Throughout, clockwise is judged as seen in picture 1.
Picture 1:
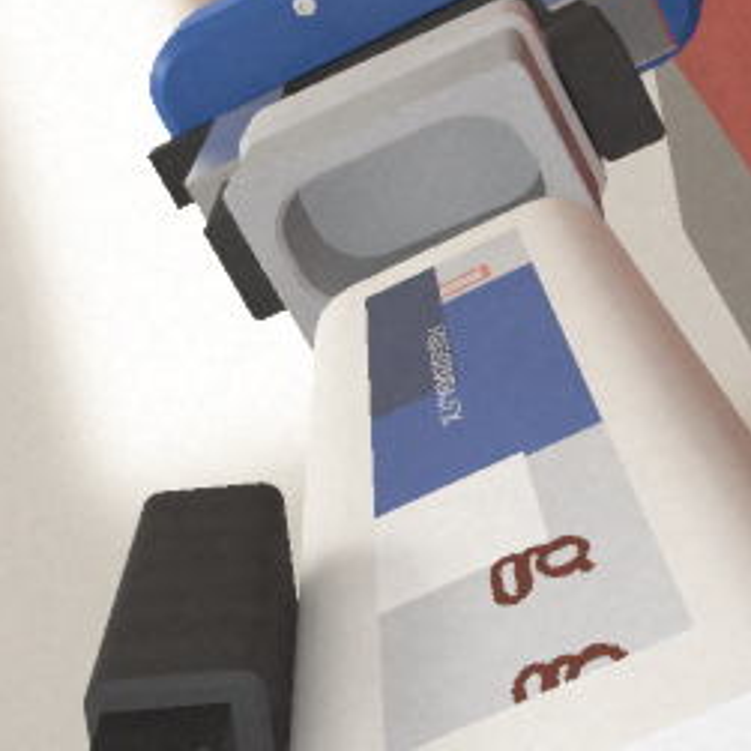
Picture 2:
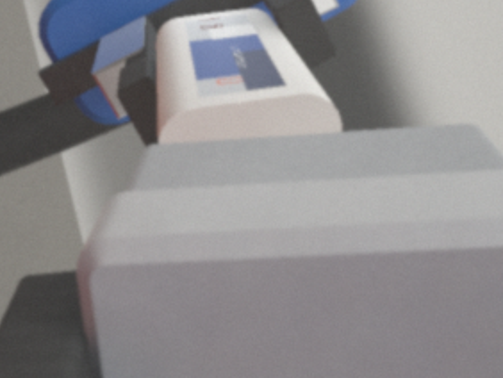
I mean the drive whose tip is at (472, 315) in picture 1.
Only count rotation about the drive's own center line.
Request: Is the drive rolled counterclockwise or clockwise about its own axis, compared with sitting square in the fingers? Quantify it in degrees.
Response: 21 degrees counterclockwise
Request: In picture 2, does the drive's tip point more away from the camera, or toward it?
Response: Toward
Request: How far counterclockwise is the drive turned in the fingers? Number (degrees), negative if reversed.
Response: 21
